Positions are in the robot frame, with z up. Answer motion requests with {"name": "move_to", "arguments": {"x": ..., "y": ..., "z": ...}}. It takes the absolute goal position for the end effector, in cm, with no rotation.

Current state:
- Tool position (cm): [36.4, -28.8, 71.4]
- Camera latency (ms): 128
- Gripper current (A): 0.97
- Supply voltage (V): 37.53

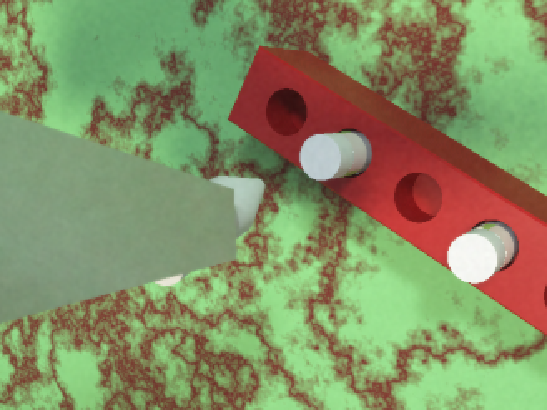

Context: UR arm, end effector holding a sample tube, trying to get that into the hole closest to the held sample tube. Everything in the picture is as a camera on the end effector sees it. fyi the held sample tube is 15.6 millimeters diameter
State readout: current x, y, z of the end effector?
[36.4, -28.8, 71.4]
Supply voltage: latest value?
37.53 V
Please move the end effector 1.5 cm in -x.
{"name": "move_to", "arguments": {"x": 34.9, "y": -28.8, "z": 71.4}}
